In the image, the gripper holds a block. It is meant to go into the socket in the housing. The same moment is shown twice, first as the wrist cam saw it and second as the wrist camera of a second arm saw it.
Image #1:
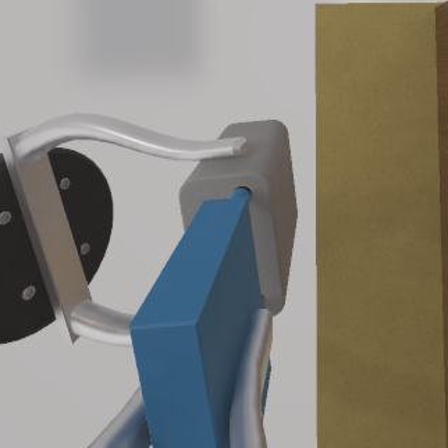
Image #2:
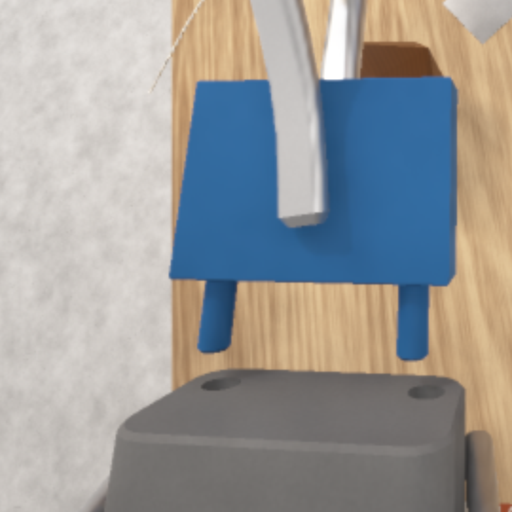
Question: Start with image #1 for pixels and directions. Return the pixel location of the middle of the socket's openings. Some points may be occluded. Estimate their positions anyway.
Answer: (250, 250)
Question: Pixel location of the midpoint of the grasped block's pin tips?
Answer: (249, 253)
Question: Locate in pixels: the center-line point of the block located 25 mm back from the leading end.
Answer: (228, 320)
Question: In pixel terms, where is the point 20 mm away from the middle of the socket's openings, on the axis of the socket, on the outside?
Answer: (235, 298)
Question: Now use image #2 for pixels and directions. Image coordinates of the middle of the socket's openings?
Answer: (321, 387)
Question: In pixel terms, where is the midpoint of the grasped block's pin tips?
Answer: (311, 353)
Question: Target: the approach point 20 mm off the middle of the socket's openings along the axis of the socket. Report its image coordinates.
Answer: (329, 273)
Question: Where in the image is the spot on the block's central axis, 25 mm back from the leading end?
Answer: (321, 218)
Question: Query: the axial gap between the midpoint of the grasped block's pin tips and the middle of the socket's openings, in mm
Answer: 5.4 mm
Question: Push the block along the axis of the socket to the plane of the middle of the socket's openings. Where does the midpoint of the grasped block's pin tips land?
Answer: (308, 384)
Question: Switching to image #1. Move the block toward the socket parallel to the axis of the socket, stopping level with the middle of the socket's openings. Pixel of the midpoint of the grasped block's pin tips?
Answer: (252, 241)
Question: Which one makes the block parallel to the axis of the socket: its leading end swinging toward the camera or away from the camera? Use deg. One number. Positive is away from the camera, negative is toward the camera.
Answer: 0
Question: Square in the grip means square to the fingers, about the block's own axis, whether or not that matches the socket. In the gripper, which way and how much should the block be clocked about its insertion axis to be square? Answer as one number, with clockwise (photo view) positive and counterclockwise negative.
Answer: 5°
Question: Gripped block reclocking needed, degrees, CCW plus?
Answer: -5°
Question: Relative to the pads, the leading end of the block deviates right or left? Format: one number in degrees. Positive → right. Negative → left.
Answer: 0
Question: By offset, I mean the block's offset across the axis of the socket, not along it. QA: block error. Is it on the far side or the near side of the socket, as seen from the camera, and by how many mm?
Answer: Near side, 3.3 mm
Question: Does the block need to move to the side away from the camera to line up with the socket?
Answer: Yes
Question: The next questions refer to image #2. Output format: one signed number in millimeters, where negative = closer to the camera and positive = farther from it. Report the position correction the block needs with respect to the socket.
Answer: -2.2
